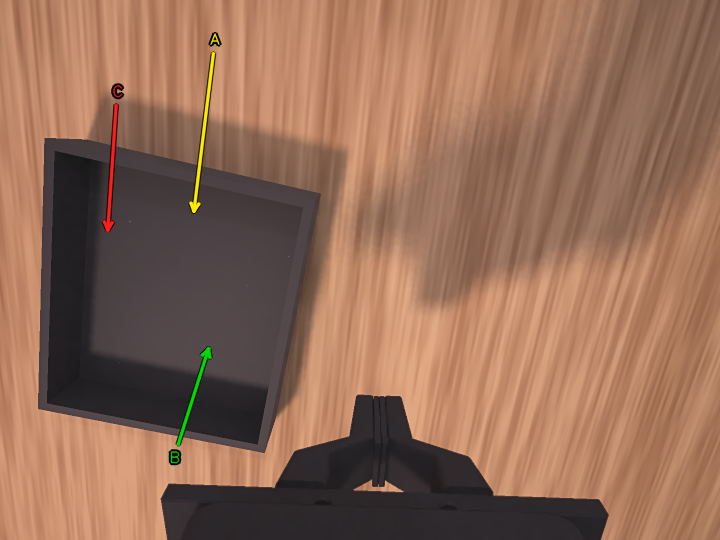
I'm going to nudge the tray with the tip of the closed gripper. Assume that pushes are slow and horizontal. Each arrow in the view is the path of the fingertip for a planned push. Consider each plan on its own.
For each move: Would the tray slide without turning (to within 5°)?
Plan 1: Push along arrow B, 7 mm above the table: No
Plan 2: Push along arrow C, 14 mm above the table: No
